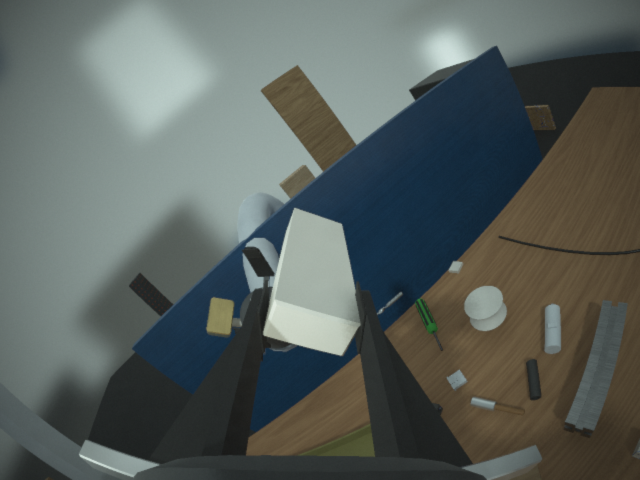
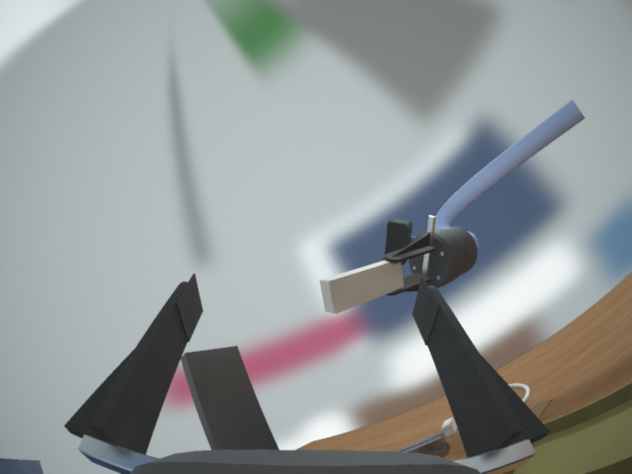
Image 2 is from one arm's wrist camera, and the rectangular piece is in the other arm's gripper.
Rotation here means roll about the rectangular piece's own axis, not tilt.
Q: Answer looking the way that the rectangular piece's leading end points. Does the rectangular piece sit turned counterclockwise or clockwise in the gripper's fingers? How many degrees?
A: 19 degrees clockwise
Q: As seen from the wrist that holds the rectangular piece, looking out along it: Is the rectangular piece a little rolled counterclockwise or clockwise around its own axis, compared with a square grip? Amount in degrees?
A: 19 degrees clockwise
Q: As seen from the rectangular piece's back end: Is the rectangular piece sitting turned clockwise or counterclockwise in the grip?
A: Clockwise
